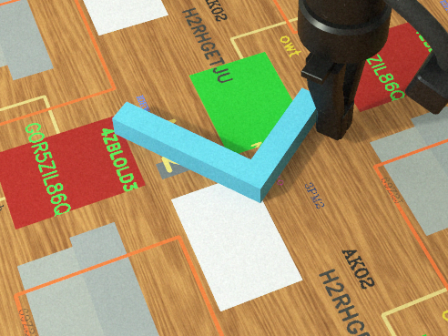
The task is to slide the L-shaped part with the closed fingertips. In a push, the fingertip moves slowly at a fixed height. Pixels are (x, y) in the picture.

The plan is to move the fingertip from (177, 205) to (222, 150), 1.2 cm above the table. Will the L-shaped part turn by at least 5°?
No.
